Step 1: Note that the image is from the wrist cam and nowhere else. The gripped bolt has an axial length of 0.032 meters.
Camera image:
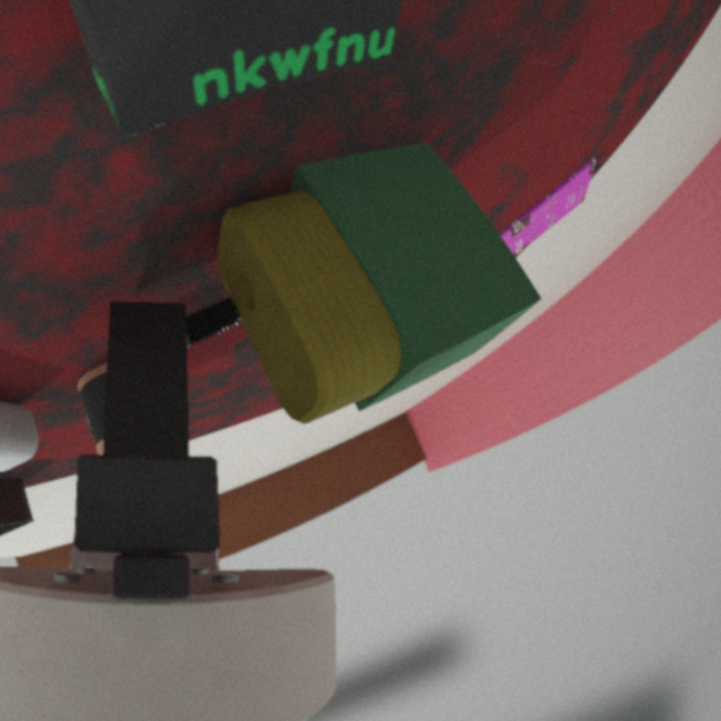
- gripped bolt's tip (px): (234, 310)
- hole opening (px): (246, 291)
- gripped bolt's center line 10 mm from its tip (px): (199, 325)
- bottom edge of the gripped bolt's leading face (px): (240, 323)
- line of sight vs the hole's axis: 71°
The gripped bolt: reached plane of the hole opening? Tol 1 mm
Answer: yes
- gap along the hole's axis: 0.05 cm
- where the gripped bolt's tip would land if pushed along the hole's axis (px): (236, 309)
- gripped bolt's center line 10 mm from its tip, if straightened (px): (198, 321)
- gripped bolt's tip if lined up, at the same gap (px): (244, 291)
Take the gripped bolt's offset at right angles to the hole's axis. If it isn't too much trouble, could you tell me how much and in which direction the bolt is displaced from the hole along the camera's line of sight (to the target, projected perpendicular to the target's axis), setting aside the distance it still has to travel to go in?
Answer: 11.9 mm away from the camera
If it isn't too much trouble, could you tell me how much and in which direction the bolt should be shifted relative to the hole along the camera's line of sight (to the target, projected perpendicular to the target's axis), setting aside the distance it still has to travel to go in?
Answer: 11.9 mm toward the camera
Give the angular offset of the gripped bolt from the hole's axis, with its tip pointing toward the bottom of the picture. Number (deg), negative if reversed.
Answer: -6
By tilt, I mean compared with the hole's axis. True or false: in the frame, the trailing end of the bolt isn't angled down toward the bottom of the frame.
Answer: False
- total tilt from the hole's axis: 6°
